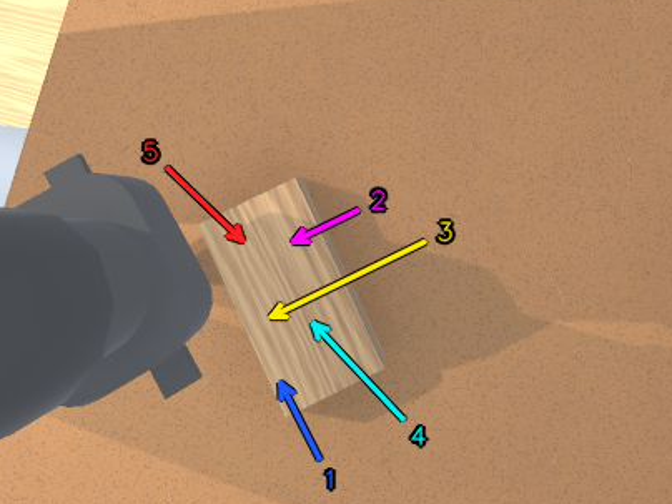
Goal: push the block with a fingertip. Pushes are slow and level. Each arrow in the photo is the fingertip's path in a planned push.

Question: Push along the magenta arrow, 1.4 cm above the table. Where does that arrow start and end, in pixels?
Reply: From [357, 210] to [294, 241]

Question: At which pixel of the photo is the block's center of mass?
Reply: [293, 291]

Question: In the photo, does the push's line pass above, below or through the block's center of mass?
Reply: Above it

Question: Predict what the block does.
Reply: It slides, and turns counterclockwise by about 20° (seen from above).
